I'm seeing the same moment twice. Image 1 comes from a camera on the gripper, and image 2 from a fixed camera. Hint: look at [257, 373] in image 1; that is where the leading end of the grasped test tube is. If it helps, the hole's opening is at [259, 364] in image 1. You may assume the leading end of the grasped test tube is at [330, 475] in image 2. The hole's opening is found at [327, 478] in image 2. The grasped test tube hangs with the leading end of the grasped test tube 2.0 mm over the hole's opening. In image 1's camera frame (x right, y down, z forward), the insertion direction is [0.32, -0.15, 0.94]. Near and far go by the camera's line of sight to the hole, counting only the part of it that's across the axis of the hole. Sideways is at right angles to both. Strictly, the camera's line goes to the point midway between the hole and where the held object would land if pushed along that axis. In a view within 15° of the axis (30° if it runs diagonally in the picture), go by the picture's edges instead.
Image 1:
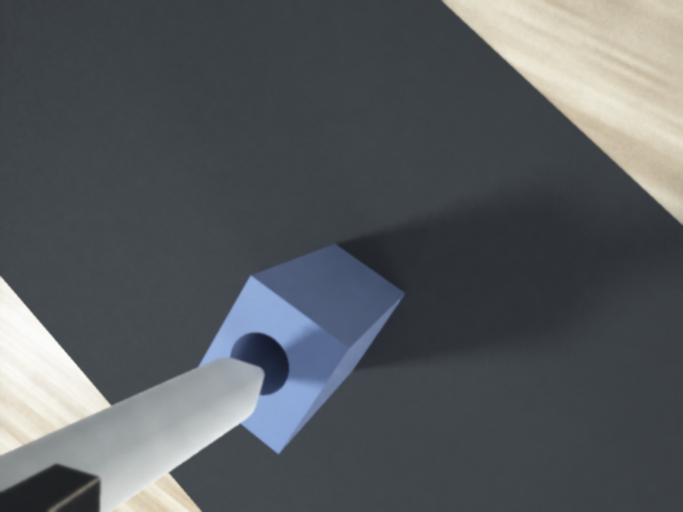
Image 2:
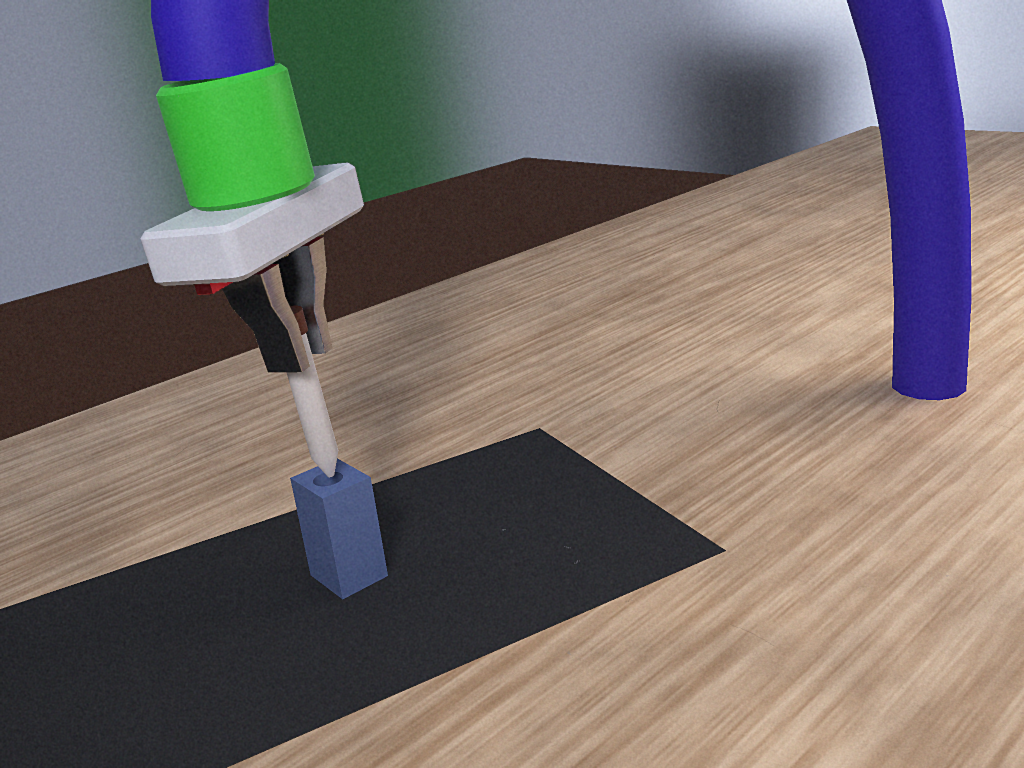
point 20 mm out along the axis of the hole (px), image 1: [219, 392]
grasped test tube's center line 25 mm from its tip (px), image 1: [201, 405]
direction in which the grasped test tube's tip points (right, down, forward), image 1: [0.34, -0.08, 0.94]
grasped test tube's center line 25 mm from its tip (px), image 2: [319, 436]
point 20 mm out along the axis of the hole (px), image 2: [321, 447]
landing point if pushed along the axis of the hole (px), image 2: [331, 478]
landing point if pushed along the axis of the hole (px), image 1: [260, 371]
